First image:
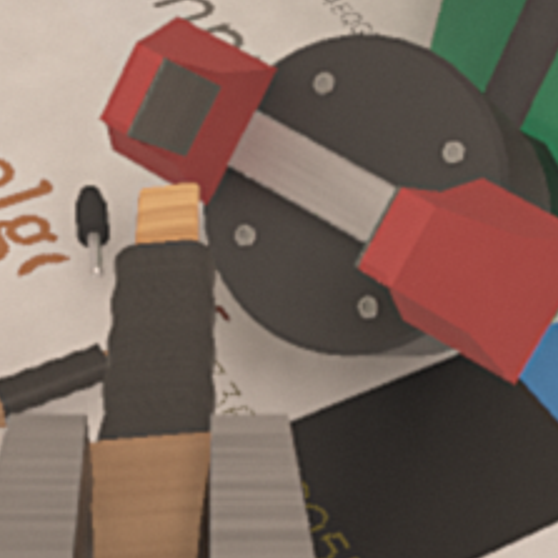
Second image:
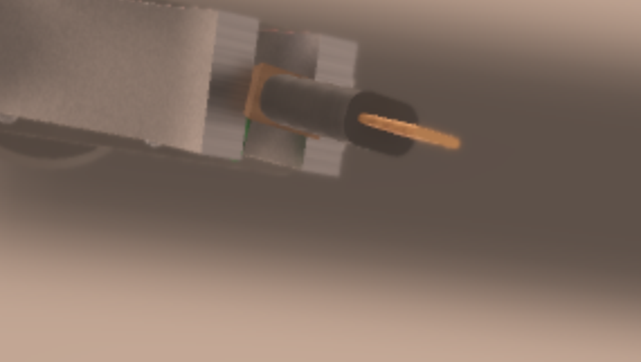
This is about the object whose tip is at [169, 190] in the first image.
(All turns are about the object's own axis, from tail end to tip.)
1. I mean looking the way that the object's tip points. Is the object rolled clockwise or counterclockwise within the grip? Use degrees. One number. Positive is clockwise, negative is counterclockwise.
-6
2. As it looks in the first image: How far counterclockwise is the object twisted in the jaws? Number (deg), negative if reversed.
6
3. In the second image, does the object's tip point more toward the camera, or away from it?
Toward
